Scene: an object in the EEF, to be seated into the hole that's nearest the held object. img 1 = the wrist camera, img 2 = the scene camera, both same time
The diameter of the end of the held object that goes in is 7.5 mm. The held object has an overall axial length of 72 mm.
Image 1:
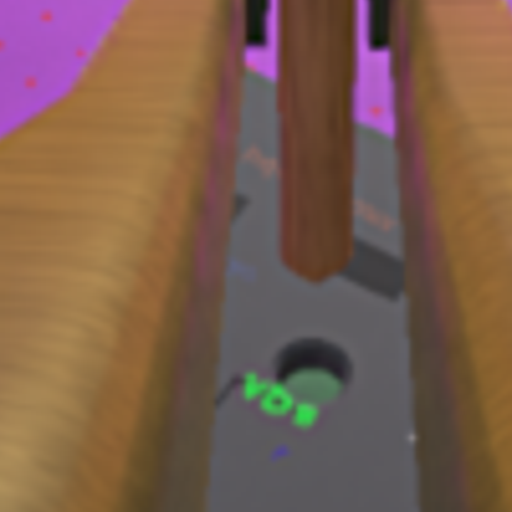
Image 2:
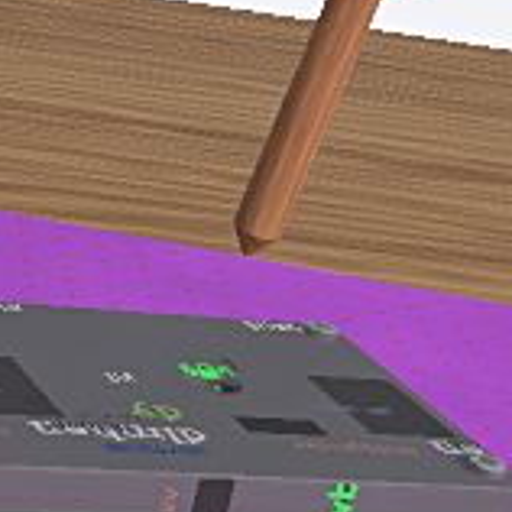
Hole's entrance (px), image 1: (311, 372)
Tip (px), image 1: (315, 278)
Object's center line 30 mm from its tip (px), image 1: (317, 80)
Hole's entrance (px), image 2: (213, 381)
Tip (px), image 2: (246, 253)
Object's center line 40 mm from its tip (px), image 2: (345, 17)
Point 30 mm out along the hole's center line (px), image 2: (257, 199)
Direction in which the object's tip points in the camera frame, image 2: [-0.31, 0.88, 0.35]
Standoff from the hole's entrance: 21.5 mm
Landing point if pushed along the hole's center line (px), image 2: (214, 383)
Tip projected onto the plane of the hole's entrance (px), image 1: (315, 368)
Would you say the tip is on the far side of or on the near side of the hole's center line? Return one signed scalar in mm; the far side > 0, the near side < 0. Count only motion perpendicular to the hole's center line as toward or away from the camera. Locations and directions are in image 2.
-0.7
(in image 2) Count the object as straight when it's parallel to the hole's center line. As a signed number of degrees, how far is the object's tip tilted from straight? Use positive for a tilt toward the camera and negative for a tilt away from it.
-5°
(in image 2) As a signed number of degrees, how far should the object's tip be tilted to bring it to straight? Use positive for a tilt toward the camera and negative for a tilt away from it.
+5°
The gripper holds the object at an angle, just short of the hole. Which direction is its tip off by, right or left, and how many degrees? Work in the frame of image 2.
Left, 8 degrees
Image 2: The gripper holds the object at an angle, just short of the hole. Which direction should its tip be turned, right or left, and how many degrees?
Right, 8 degrees
